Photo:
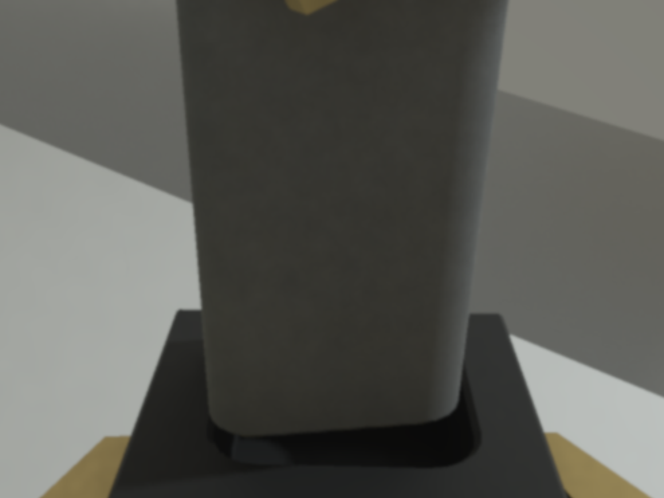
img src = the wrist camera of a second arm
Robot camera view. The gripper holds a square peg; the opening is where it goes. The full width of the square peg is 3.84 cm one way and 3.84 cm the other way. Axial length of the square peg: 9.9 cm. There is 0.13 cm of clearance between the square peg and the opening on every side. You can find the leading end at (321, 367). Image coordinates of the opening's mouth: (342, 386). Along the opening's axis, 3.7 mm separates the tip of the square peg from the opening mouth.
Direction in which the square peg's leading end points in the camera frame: [0.01, 0.83, 0.56]
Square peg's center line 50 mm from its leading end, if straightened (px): (326, 45)
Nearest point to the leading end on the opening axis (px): (343, 367)
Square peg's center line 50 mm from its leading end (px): (326, 45)

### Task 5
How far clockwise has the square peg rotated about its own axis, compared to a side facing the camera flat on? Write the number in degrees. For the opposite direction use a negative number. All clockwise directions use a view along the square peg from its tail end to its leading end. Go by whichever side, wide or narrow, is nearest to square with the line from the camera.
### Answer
-9
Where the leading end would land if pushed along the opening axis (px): (321, 386)

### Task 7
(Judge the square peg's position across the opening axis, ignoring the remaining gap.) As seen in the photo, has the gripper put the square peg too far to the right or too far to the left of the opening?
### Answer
It has put it too far to the left.

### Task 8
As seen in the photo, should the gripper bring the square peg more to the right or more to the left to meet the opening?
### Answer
It should bring it more to the right.

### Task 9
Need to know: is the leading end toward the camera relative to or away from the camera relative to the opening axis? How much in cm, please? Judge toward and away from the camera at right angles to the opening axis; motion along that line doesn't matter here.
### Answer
Away, 0.01 cm

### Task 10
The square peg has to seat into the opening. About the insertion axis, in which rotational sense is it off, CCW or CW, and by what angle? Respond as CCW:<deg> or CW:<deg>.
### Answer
CCW:10

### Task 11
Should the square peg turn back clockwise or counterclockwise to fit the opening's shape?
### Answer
clockwise
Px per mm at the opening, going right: 5.9
